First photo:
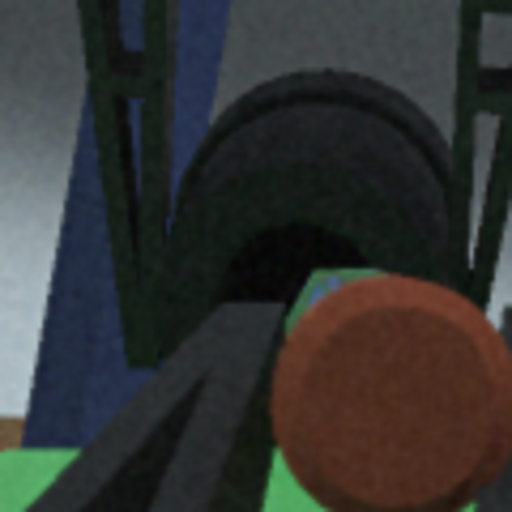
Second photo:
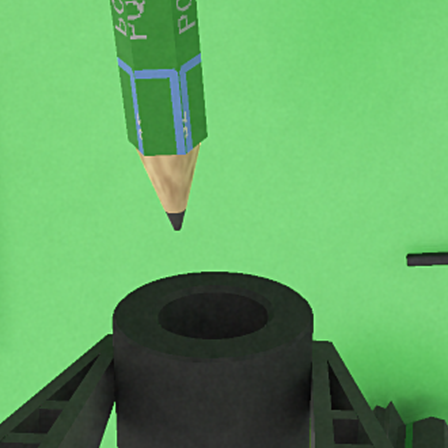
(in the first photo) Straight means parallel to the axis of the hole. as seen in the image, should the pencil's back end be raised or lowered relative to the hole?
it should be lowered.

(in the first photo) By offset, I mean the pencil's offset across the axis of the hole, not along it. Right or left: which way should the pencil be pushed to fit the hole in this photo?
It should be pushed to the left.

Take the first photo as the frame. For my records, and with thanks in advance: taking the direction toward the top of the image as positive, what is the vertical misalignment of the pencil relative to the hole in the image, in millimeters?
+2 mm

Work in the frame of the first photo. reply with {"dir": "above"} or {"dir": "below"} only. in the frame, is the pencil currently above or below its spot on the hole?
{"dir": "above"}

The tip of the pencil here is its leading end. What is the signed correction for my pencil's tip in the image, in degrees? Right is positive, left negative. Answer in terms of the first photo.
3.4°

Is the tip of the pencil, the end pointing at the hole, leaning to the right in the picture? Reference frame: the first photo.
No

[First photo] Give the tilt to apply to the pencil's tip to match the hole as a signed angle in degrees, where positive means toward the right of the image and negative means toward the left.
+3.4°
